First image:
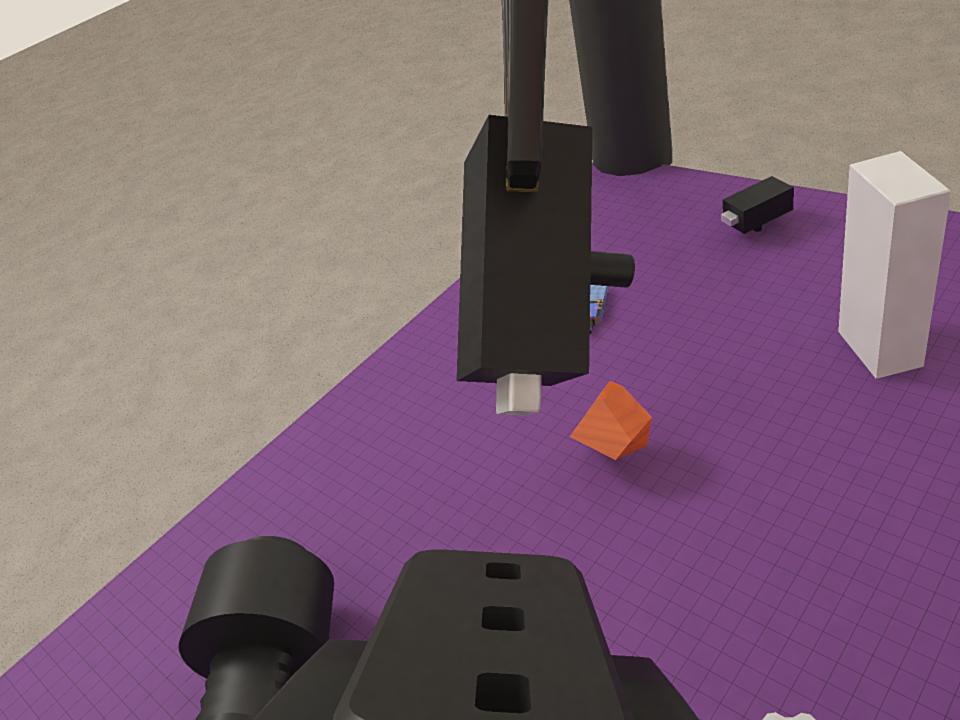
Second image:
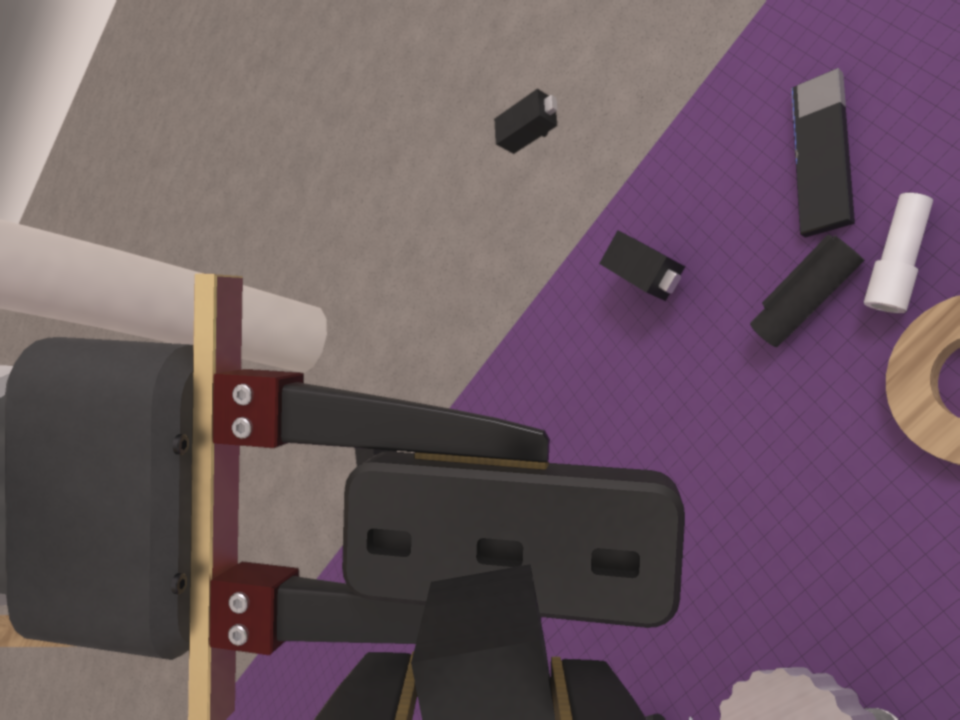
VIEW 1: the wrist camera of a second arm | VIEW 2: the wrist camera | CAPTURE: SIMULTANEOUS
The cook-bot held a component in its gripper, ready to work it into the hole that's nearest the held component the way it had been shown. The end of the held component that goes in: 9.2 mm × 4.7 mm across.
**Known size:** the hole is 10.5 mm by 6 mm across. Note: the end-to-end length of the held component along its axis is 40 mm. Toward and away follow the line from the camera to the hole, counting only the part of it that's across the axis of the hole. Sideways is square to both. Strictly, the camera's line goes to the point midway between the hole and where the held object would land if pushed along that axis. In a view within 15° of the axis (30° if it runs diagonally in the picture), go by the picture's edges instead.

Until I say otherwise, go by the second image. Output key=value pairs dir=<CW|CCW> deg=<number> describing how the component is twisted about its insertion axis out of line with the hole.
dir=CCW deg=13

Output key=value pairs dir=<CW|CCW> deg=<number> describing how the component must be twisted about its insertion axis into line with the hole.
dir=CW deg=13

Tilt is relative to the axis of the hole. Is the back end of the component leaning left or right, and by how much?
Right, 7°

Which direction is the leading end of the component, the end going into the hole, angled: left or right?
left

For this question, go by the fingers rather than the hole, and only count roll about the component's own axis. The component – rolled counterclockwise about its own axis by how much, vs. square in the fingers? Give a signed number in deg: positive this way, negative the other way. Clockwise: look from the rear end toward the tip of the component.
+12

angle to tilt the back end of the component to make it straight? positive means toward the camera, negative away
-4°

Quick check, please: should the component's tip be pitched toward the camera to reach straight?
Yes
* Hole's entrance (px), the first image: [503, 618]
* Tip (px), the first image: [517, 413]
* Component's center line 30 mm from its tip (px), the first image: [522, 211]
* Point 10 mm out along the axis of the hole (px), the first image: [506, 547]
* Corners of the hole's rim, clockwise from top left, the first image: [482, 605], [523, 607], [525, 631], [480, 629]
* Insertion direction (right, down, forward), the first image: [-0.05, 1.00, 0.01]
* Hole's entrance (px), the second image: [499, 552]
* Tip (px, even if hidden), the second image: [488, 603]
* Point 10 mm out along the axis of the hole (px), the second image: [493, 566]
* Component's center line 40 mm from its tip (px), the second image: [485, 702]
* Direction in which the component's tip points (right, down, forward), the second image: [0.02, -0.05, 1.00]
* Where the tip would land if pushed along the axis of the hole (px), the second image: [508, 556]
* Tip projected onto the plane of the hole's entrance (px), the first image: [507, 613]

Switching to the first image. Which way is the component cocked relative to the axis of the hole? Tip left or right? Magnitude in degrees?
Right, 1°

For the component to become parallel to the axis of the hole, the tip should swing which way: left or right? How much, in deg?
Left, 1°
